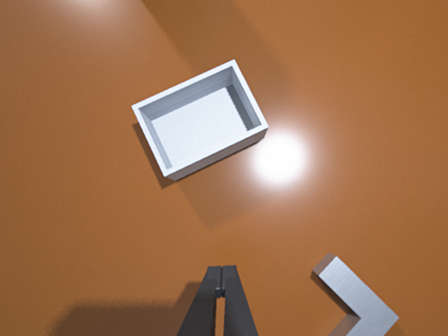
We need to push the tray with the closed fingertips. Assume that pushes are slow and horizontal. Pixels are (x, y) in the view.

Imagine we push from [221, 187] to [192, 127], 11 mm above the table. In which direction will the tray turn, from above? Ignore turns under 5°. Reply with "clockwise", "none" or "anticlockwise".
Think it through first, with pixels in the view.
In the view, it goes mostly up.
The center of mass is at [203, 124].
The push's line passes left of the center of mass.
Pushing up, left of the center of mass, turns it clockwise.
Answer: clockwise
